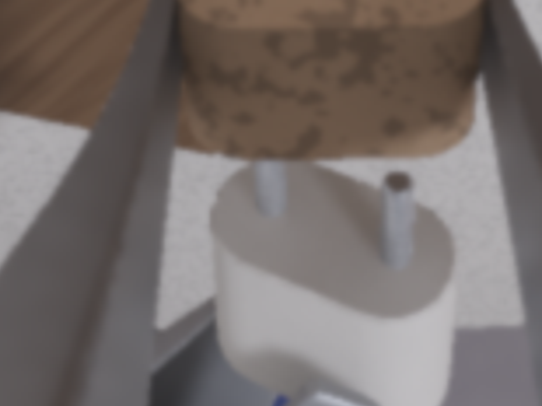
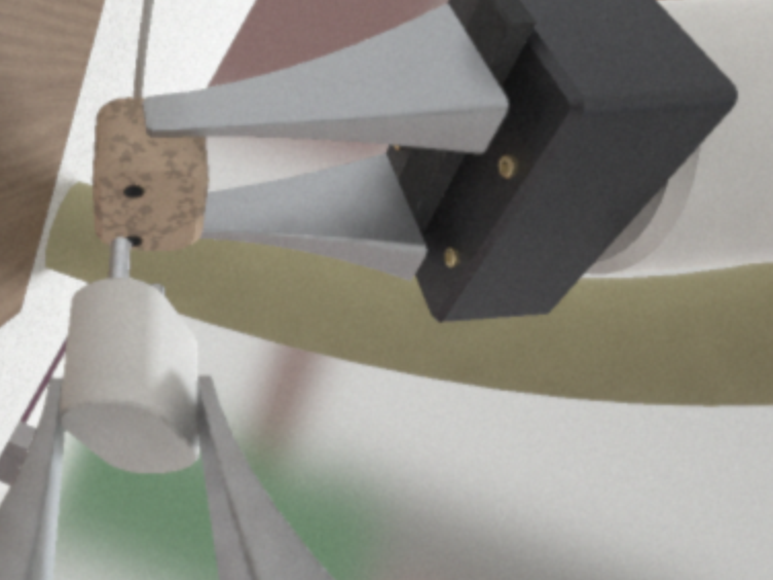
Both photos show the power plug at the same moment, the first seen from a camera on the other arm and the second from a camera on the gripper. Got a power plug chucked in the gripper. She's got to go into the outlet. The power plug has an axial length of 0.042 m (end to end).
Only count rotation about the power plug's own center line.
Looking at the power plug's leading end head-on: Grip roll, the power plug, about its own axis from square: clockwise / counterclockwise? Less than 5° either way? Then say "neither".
Clockwise

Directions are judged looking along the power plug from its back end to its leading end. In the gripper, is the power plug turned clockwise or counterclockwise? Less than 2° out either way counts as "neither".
Counterclockwise
